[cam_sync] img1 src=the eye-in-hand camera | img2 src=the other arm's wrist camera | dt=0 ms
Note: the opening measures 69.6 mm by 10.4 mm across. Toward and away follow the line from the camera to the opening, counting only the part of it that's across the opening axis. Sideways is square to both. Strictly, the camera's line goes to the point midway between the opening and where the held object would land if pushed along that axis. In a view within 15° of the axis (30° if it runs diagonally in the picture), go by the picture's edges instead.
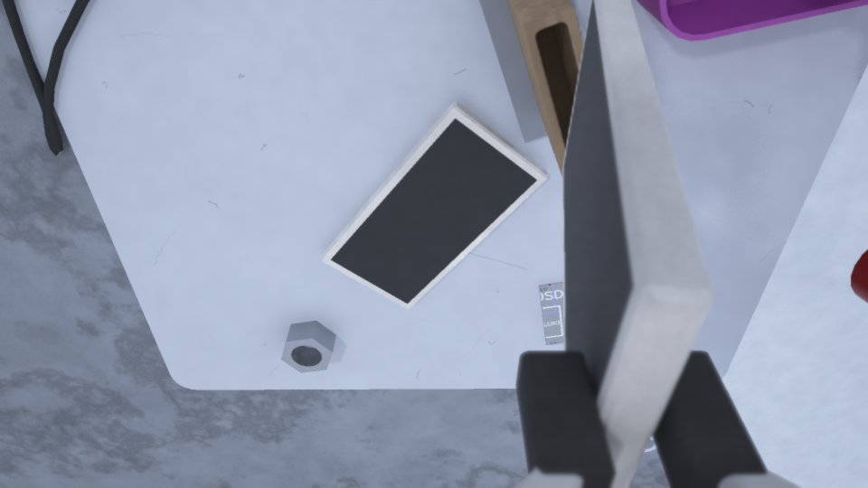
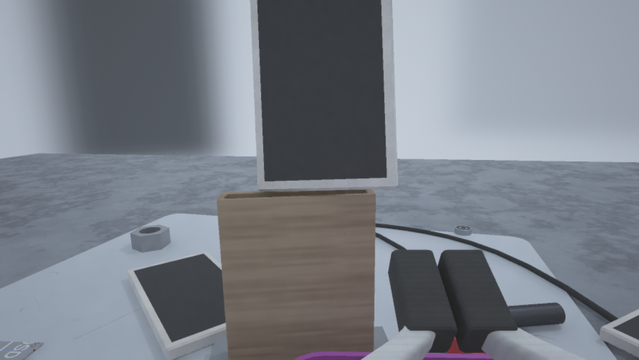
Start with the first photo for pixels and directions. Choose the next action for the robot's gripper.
Tilt the gripped handset's tail end 10 degrees to the right, pivoting on its tip. Turn it 21 degrees anticlockwise, as seen from its tail end. Move the gripped handset 9.8 mm to the left and 11.7 mm further from the camera. Then slide it straight in.
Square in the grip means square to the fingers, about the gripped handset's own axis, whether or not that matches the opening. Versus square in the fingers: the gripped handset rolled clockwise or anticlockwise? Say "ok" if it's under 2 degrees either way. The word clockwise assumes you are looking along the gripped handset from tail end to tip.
ok
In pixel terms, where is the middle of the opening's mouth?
[574, 123]
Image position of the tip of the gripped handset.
[589, 83]
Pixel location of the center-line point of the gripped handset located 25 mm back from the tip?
[592, 121]
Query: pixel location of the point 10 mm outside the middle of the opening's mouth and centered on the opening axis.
[580, 136]
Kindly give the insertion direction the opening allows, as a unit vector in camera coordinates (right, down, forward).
[0.00, -0.60, 0.80]
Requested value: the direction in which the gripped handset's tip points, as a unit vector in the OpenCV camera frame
[0.16, -0.65, 0.74]
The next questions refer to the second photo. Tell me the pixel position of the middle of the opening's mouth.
[297, 193]
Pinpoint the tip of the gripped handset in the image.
[325, 189]
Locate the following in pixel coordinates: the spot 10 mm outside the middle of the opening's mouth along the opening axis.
[296, 173]
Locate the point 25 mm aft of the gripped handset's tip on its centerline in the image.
[323, 137]
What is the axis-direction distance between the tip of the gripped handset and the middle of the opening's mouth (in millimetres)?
2.8
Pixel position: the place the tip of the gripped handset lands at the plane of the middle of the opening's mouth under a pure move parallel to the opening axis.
[325, 195]
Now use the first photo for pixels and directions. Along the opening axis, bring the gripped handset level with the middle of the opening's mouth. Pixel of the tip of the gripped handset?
[587, 80]
